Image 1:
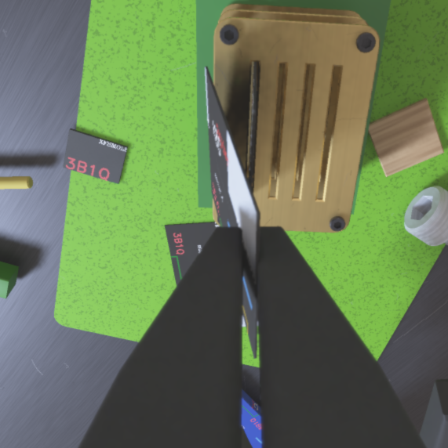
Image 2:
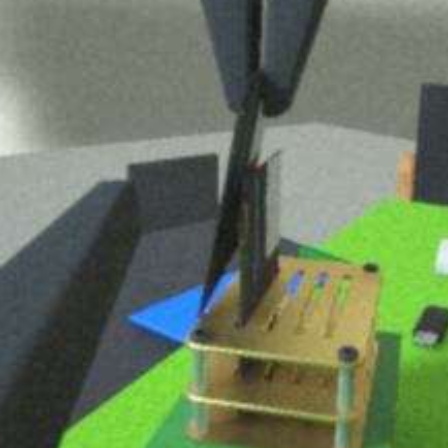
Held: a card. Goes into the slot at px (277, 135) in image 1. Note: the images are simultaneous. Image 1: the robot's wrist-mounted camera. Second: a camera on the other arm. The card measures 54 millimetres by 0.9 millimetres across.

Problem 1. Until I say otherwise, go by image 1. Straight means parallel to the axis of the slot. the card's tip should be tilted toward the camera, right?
no
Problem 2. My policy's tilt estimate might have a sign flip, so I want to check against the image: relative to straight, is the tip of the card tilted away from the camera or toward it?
The tip is tilted toward the camera.
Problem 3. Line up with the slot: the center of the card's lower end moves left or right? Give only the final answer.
Right
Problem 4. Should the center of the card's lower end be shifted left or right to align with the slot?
Right
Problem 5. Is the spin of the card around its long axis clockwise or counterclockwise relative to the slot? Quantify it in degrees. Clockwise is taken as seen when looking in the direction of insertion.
Counterclockwise, 3°
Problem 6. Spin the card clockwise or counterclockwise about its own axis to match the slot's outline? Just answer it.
Clockwise
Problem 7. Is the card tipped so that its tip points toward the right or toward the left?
Its tip points toward the left.
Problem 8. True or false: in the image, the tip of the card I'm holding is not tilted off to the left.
False
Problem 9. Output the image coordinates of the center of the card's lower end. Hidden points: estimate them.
(209, 134)
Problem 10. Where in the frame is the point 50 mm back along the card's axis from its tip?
(232, 212)
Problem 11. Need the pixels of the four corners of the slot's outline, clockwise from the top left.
(279, 63), (286, 63), (275, 198), (269, 197)
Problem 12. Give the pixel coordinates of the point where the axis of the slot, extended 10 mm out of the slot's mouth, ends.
(278, 145)
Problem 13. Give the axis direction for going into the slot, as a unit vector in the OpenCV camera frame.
[-0.01, -0.52, 0.85]
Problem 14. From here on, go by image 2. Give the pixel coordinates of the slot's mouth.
(286, 297)
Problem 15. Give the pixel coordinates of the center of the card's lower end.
(220, 279)
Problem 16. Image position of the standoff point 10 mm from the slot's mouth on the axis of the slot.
(287, 272)
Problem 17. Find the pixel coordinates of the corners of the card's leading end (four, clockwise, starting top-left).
(236, 247), (238, 248), (200, 316), (198, 316)
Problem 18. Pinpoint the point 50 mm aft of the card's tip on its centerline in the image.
(244, 162)
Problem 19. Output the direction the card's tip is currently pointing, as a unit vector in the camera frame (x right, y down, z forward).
[-0.24, 0.89, 0.39]
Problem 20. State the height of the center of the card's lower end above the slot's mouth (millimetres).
4.1 mm
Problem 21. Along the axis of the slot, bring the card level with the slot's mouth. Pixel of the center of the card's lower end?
(220, 289)
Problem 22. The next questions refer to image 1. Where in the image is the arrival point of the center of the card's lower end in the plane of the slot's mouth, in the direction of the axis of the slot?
(210, 130)
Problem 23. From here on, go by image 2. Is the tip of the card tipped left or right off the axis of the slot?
Left
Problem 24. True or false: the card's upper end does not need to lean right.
true
